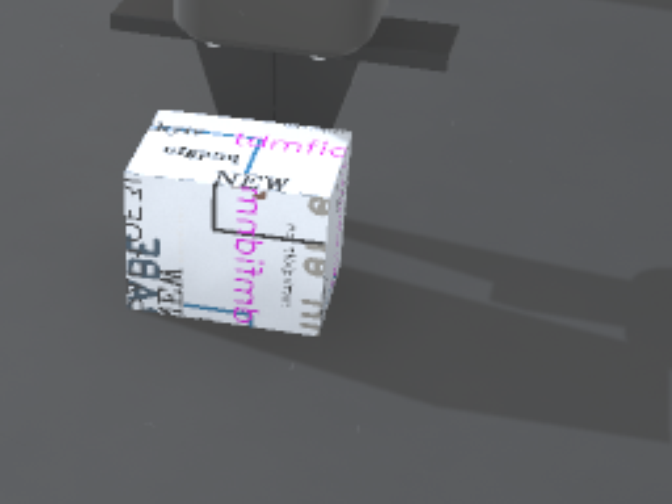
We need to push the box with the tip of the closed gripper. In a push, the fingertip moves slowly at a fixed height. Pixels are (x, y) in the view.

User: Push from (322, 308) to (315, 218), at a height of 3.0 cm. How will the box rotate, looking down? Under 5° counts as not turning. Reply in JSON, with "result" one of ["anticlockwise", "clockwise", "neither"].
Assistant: {"result": "anticlockwise"}
